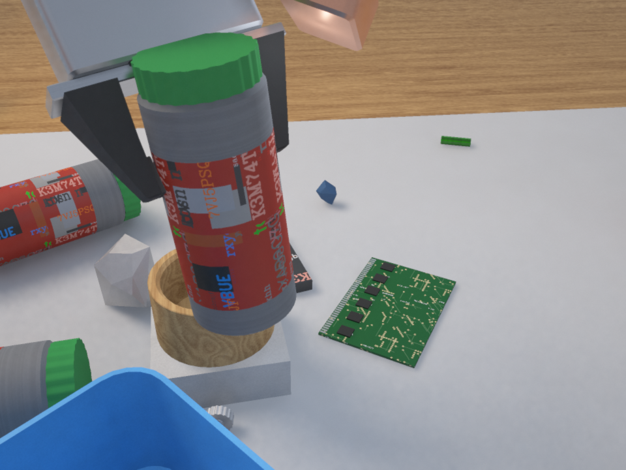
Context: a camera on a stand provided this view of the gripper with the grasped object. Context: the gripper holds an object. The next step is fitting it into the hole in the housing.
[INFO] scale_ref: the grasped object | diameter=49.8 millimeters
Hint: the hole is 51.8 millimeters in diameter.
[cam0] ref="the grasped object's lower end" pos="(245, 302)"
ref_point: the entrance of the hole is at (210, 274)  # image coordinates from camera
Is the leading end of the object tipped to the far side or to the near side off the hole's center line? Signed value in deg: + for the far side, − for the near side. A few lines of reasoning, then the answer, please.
Leading end at (245, 302)
50 mm back along its center line: (227, 213)
If it were straight, that would be at (238, 214)
The difference has a component of 2.2 px to the far side
At about 1.23 px/mm, that's 2.2 / 1.23 = 1.8 mm
Its upper end leans asin(1.8 / 50) = 2° that way, so its leading end points to the near side
Answer: -2

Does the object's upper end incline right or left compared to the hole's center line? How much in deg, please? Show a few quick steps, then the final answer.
Leading end at (245, 302)
50 mm back along its center line: (227, 213)
If it were straight, that would be at (238, 214)
The difference has a component of 11.2 px left
At about 2.32 px/mm, that's 11.2 / 2.32 = 4.8 mm
Its upper end leans asin(4.8 / 50) = 6° that way, so its leading end points right
Answer: Left, 6 degrees

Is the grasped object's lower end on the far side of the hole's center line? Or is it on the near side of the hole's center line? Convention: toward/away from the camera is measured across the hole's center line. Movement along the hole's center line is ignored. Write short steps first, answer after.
Leading end at (245, 302), hole at (210, 274)
Gap along the axis ≈ 2.5 mm
Pushed straight in, it lands at (245, 306)
Its miss has a component of 36.1 px to the near side
Scale that way ≈ 1.27 px/mm
Offset = 36.1 / 1.27 = 28.4 mm
Answer: Near side

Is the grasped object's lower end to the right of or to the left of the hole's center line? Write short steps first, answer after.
Leading end at (245, 302), hole at (210, 274)
Gap along the axis ≈ 2.5 mm
Pushed straight in, it lands at (245, 306)
Its miss has a component of 31.4 px right
Scale that way ≈ 2.03 px/mm
Offset = 31.4 / 2.03 = 15.5 mm
Answer: Right
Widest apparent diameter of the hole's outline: 102 px
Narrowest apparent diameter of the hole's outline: 61 px
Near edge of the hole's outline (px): (212, 306)
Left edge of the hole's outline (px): (159, 279)
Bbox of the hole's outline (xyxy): [159, 245, 261, 307]
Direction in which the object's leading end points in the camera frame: [0.09, 0.83, 0.55]
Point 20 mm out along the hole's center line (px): (207, 242)
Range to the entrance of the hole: 32.5 cm
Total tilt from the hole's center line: 6 degrees
